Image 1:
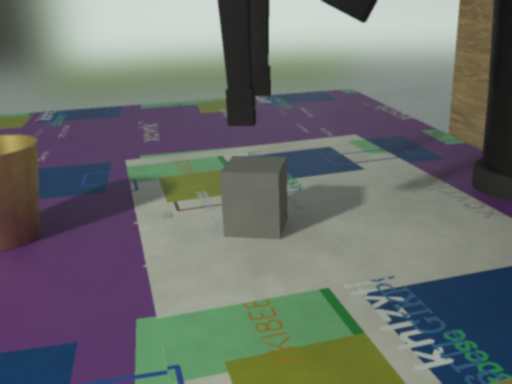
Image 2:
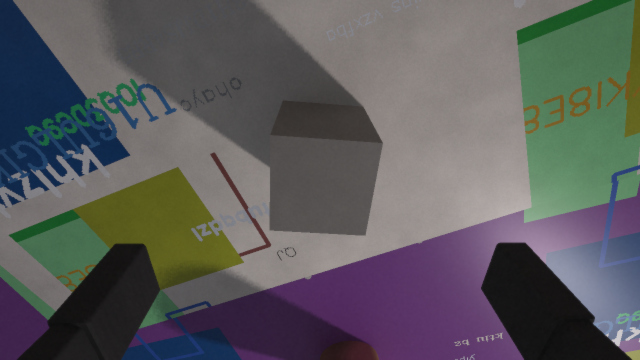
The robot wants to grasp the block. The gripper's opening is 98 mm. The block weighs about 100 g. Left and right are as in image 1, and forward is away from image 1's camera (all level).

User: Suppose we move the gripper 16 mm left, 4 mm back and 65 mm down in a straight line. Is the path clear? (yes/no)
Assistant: yes
